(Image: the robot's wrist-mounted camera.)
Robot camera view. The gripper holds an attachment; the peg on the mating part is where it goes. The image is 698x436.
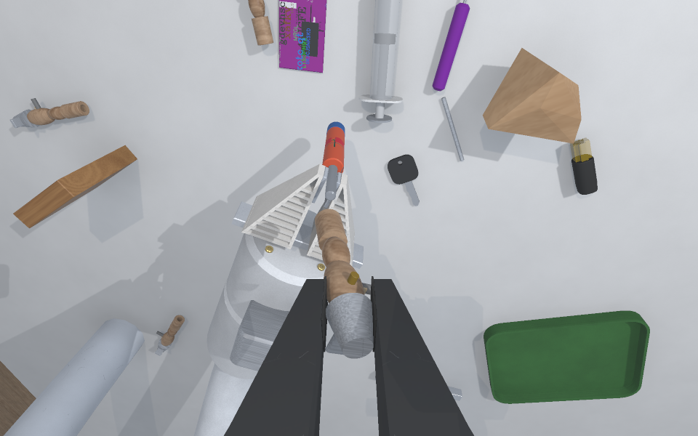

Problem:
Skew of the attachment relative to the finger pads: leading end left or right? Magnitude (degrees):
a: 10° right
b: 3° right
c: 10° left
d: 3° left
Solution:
c
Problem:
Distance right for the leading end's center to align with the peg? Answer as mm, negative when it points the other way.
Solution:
0.2
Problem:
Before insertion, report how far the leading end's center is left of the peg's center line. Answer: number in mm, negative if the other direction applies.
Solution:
0.2
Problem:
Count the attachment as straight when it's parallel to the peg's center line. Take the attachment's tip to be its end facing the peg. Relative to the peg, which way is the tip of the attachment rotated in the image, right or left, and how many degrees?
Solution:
Left, 10 degrees
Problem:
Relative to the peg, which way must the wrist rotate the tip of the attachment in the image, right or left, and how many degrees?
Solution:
Right, 10 degrees
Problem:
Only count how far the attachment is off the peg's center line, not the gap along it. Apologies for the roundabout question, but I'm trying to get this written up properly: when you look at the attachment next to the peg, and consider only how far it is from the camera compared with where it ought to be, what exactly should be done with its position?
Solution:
Move it farther from the camera
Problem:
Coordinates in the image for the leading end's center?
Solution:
(327, 219)
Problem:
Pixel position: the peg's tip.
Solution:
(330, 196)
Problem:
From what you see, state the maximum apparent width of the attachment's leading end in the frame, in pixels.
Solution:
26
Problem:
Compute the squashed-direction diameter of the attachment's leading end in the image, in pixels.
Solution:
22
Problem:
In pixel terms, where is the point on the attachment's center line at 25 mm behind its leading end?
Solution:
(335, 253)
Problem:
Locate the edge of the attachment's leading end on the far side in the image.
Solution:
(326, 230)
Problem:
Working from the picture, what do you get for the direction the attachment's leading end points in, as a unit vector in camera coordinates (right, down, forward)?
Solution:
[-0.18, -0.54, 0.82]
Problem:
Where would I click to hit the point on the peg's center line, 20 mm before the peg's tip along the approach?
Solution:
(328, 217)
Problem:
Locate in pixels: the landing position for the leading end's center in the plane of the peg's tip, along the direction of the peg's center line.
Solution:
(330, 194)
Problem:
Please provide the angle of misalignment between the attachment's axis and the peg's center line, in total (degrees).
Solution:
10
